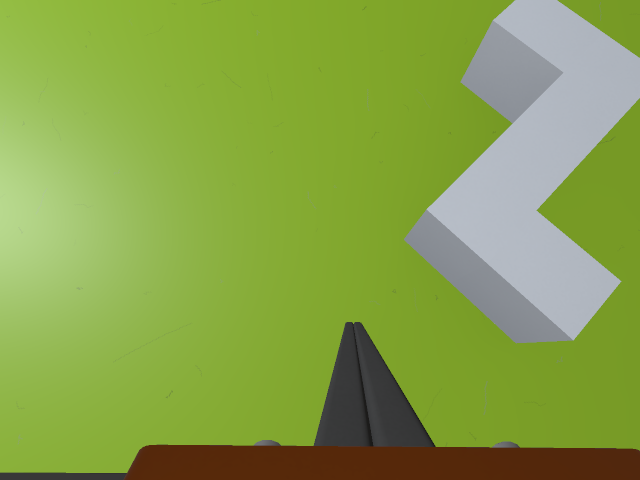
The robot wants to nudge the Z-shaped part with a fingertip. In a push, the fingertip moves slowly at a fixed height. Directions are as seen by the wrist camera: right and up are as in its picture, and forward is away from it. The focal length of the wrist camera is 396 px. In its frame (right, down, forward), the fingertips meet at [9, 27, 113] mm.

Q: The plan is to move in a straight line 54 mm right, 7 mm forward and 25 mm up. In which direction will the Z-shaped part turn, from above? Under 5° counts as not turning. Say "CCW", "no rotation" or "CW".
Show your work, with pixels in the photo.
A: The push goes from [352, 335] to [529, 248].
In the photo, it goes mostly right.
The center of mass is at [524, 161]. Projected to the push's height, it's at [517, 168].
The push's line passes below the center of mass.
Pushing right, below the center of mass, turns it counterclockwise.
Answer: CCW
